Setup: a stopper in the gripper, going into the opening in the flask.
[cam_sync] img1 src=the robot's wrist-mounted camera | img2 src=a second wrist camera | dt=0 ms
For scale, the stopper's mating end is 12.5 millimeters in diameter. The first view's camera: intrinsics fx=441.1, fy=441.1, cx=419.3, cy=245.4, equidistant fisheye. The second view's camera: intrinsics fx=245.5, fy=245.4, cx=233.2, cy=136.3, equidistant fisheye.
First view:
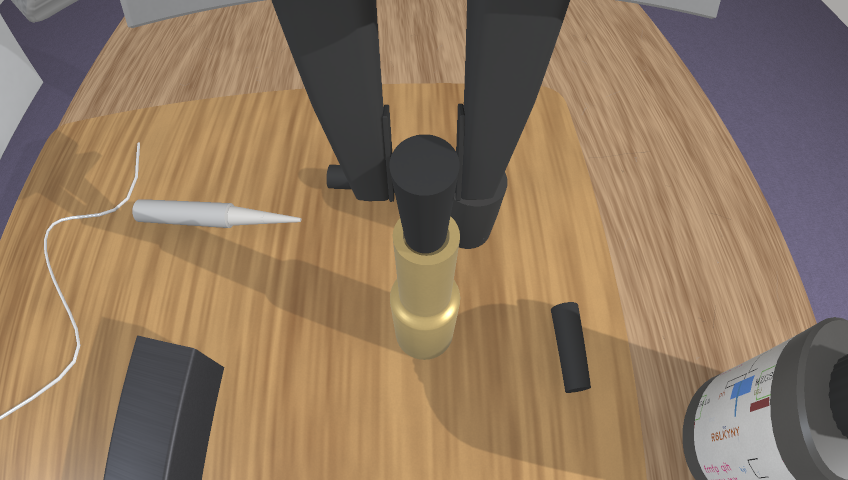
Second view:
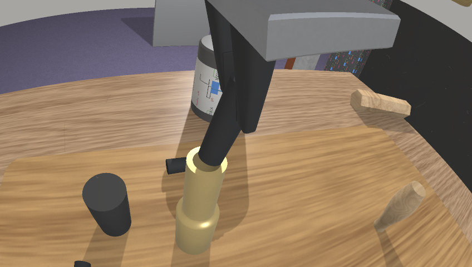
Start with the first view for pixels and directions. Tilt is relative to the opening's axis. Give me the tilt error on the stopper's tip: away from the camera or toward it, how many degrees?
Away from the camera, 12°

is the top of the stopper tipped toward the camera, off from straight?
yes

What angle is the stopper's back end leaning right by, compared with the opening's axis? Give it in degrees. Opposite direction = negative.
-1

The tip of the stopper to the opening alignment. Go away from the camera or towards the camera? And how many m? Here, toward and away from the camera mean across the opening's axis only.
Away, 0.0012 m
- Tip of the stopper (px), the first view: [425, 233]
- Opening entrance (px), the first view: [426, 235]
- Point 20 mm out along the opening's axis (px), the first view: [427, 192]
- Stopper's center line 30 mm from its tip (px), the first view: [424, 185]
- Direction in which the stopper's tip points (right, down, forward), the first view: [0.02, 0.30, 0.95]
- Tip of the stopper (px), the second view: [210, 156]
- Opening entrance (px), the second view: [206, 160]
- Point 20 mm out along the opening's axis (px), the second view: [213, 127]
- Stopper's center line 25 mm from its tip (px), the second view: [232, 112]
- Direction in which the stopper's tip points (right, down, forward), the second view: [-0.39, 0.72, 0.57]
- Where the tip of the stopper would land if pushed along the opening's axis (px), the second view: [209, 160]
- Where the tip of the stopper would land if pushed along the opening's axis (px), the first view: [425, 238]
